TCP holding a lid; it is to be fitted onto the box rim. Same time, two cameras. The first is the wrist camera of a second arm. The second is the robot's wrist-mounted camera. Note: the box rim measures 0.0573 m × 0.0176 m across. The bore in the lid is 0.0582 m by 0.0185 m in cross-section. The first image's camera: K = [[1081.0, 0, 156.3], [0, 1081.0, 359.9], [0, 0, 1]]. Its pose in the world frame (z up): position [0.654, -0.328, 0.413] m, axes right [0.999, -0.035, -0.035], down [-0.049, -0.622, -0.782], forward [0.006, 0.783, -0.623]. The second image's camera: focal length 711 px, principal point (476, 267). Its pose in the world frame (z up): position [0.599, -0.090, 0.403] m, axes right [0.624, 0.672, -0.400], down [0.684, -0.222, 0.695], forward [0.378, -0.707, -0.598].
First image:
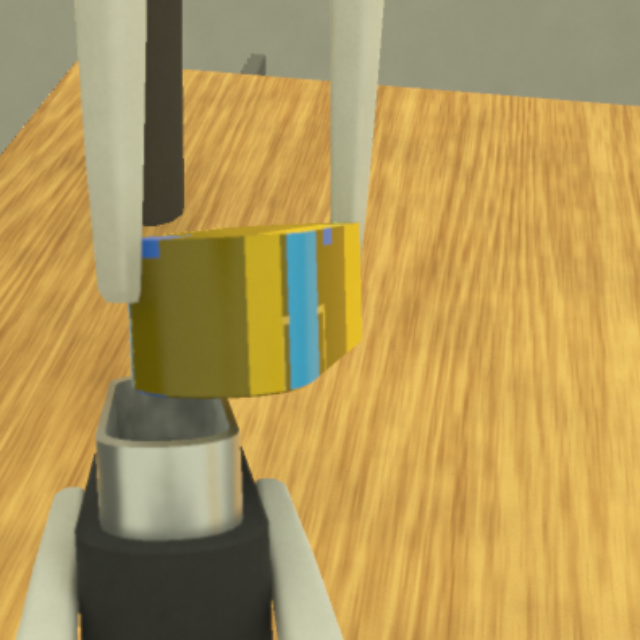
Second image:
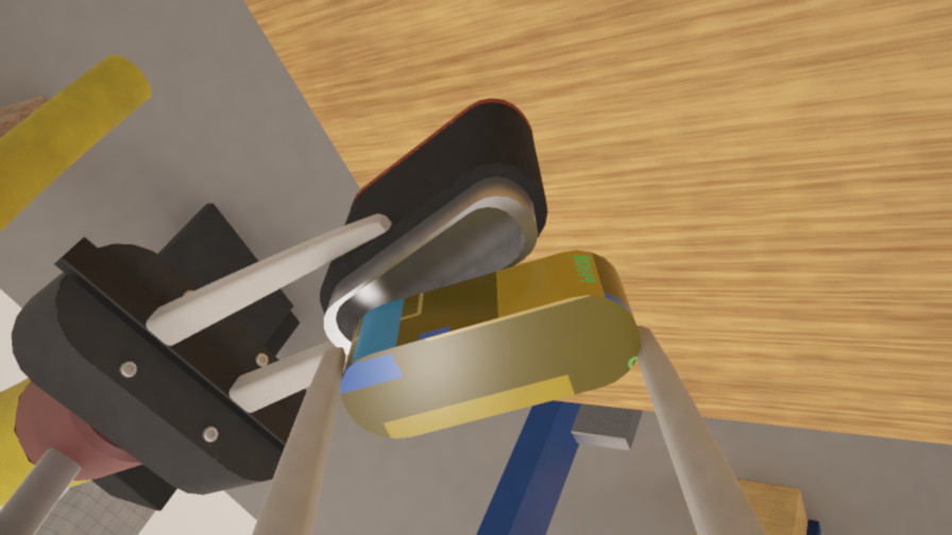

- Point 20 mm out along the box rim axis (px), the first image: (159, 260)
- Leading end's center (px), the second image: (486, 320)
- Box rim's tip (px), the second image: (426, 282)
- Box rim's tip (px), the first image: (165, 403)
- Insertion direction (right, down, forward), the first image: [0.05, 0.99, 0.14]
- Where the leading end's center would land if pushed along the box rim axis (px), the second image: (486, 309)
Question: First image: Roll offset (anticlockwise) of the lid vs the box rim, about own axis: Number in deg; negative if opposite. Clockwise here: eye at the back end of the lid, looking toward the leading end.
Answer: -19.2
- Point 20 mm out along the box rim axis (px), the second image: (420, 331)
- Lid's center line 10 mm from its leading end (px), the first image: (258, 292)
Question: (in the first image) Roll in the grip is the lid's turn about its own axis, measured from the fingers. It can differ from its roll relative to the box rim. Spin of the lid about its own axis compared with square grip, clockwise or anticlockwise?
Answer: Anticlockwise
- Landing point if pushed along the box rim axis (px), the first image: (261, 391)
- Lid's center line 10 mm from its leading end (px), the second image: (486, 345)
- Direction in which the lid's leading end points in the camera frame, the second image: [0.00, -0.49, 0.87]
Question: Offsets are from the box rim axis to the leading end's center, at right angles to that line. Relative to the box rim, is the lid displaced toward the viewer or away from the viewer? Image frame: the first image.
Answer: Away from the viewer
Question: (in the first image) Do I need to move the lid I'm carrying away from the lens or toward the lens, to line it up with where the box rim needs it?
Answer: I need to move it toward the lens.
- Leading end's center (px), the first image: (260, 360)
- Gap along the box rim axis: 5 mm
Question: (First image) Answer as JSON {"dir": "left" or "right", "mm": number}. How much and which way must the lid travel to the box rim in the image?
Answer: {"dir": "left", "mm": 14}
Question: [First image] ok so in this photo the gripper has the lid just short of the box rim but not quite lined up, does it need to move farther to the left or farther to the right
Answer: farther to the left
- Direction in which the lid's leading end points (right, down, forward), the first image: [0.05, 0.99, 0.14]
